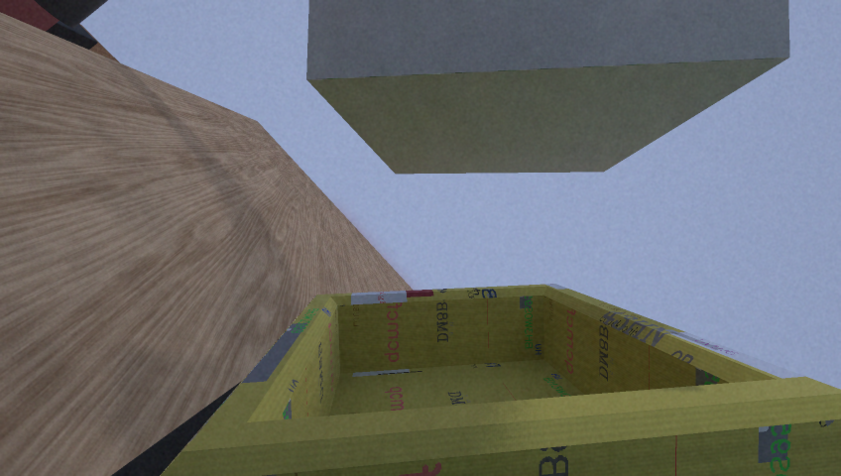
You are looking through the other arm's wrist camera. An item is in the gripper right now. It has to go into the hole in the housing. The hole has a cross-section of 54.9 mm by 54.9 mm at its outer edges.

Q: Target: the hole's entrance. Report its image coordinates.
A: [468, 321]

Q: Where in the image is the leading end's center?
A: [505, 141]

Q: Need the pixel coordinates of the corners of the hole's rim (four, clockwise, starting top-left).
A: [337, 297], [543, 287], [744, 373], [273, 410]

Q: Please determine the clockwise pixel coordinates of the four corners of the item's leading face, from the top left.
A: [306, 80], [790, 57], [603, 172], [395, 174]

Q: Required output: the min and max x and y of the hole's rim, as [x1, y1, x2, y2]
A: [273, 287, 744, 410]

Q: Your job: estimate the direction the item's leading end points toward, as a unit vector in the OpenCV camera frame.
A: [-0.02, 1.00, -0.04]

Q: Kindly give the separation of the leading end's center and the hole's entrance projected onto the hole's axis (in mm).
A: 33 mm

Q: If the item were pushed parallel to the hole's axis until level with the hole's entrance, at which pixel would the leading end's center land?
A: [507, 324]

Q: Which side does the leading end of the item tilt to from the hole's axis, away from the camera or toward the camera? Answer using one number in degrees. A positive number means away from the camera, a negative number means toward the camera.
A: -5.9

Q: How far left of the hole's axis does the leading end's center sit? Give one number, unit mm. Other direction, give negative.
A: -7

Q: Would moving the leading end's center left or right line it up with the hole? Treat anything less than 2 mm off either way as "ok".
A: left

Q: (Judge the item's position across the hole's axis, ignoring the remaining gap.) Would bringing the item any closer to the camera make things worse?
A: Yes

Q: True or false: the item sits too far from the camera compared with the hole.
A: False

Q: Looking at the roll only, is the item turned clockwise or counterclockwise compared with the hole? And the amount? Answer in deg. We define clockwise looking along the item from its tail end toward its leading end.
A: clockwise, 13.9 deg

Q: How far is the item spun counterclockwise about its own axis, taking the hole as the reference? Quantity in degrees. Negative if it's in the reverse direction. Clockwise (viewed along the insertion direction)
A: -13.9

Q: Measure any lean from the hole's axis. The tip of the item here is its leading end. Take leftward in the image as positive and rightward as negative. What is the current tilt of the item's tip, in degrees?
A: 1.5°

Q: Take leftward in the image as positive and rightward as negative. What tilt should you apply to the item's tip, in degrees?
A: -1.5°

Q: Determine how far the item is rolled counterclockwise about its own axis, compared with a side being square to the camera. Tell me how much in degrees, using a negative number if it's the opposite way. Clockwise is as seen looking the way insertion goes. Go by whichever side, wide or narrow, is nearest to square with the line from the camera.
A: +5.2
